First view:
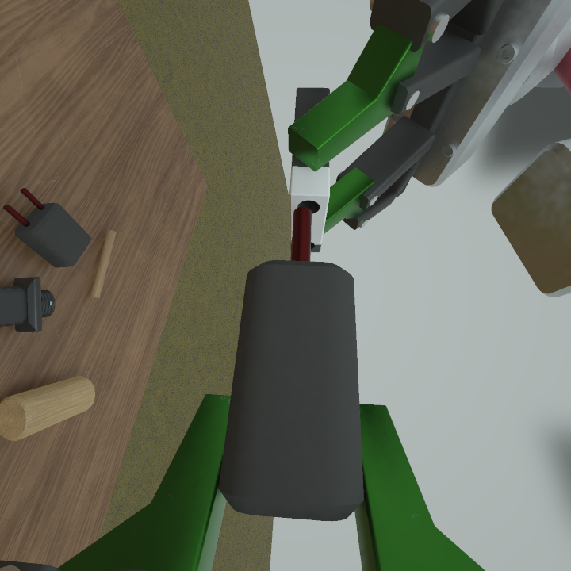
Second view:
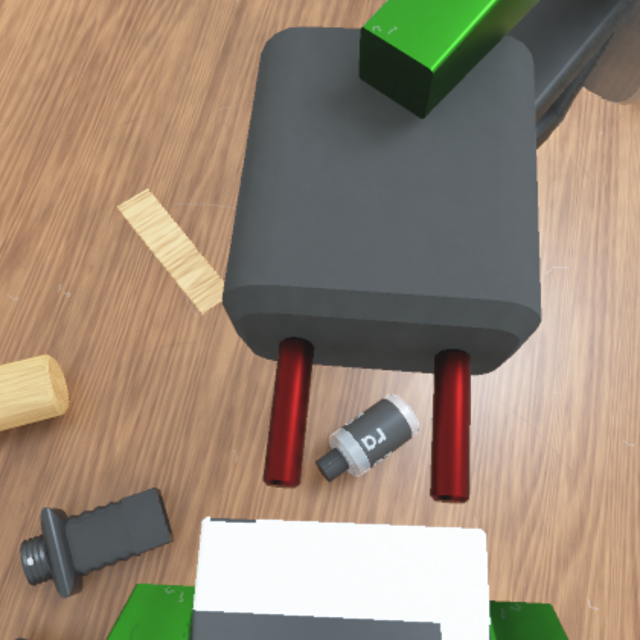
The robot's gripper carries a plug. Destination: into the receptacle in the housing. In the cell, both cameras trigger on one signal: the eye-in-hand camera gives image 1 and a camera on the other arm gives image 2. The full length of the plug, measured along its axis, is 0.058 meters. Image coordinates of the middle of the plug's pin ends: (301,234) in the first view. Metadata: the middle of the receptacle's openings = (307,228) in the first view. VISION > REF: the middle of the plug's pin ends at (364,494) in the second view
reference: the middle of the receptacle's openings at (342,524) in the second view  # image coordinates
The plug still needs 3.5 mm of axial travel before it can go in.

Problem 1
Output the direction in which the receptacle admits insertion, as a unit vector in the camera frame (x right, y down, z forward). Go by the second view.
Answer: [-0.04, 0.95, -0.31]
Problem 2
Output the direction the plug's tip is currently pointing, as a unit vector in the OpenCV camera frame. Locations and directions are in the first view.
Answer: [0.06, -0.90, 0.42]
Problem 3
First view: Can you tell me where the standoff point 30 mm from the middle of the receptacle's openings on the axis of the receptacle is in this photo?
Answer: (303,333)
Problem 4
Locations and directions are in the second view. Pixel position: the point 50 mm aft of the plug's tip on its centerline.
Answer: (388,130)
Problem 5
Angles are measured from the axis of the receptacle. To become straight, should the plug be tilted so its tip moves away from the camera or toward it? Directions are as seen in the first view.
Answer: It should be tilted so its tip moves toward the camera.
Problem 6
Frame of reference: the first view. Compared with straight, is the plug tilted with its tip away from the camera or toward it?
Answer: It's tilted with its tip away from the camera.
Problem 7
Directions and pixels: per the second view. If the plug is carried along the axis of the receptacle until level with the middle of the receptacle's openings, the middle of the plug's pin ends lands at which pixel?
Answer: (363,526)
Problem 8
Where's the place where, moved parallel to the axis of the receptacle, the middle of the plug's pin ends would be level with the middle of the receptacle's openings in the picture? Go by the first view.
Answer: (302,223)
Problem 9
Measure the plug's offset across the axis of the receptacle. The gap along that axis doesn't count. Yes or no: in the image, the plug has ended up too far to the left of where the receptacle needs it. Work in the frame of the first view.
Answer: Yes
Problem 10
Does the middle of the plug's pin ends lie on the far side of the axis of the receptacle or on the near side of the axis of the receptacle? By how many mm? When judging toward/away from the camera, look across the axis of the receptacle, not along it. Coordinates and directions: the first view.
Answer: Near side, 2 mm
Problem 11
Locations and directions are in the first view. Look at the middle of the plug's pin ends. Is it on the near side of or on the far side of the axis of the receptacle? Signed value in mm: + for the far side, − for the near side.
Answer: -2
